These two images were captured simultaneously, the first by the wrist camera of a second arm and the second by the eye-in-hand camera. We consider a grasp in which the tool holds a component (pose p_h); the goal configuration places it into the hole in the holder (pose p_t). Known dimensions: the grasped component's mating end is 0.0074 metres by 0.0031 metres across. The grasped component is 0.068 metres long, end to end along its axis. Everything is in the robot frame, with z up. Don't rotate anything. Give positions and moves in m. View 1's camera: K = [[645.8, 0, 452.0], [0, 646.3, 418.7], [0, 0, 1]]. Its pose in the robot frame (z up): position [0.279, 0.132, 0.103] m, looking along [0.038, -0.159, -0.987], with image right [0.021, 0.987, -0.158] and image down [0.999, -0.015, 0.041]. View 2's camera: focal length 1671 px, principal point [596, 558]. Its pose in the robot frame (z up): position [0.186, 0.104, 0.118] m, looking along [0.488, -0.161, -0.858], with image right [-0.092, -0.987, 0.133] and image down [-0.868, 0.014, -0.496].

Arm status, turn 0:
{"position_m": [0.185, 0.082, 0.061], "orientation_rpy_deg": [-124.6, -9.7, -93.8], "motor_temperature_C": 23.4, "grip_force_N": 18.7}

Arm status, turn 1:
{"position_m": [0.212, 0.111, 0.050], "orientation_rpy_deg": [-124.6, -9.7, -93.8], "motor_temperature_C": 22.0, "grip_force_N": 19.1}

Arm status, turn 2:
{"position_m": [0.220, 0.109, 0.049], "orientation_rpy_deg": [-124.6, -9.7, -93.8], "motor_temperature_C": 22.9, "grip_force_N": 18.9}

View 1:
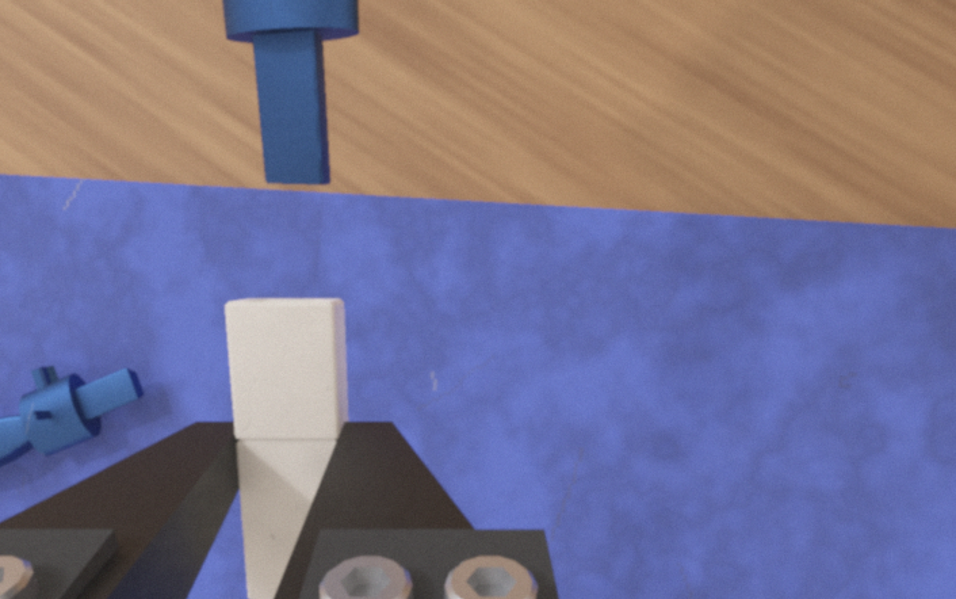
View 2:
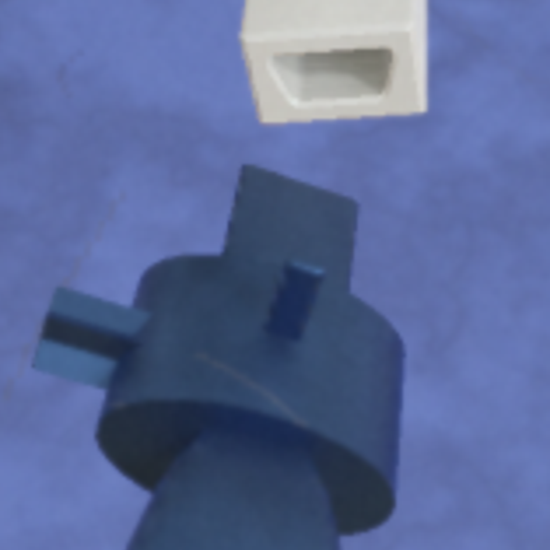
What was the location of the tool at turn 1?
[0.212, 0.111, 0.050]

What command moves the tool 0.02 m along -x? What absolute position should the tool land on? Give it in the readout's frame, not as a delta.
[0.200, 0.109, 0.049]
